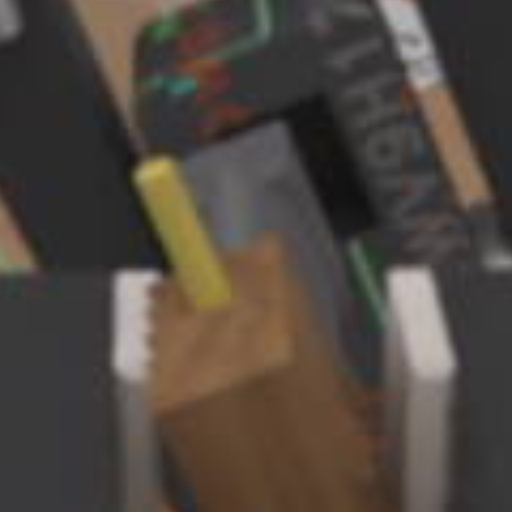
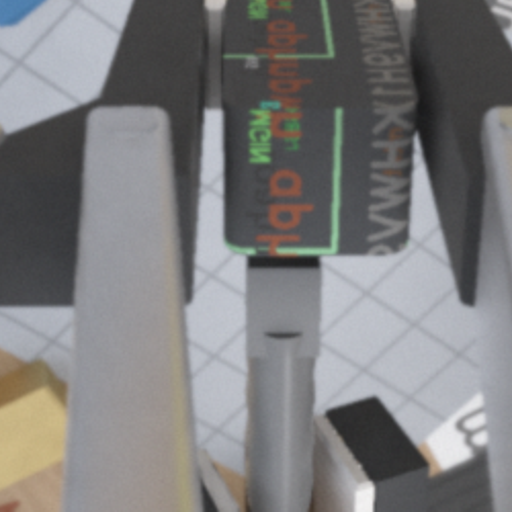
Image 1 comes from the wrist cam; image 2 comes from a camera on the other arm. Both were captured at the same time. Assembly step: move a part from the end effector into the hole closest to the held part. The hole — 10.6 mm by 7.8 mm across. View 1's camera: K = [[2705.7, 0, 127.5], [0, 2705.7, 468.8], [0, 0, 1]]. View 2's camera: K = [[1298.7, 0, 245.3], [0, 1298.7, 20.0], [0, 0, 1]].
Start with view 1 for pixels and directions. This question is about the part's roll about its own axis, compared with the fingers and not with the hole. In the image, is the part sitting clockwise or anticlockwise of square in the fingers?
anticlockwise

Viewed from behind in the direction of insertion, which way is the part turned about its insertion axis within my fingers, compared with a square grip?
Anticlockwise

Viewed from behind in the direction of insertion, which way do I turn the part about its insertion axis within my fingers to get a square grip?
Clockwise

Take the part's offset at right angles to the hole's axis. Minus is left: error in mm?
-3 mm

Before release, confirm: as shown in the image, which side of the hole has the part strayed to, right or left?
Left

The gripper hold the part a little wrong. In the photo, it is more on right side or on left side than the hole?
Left side
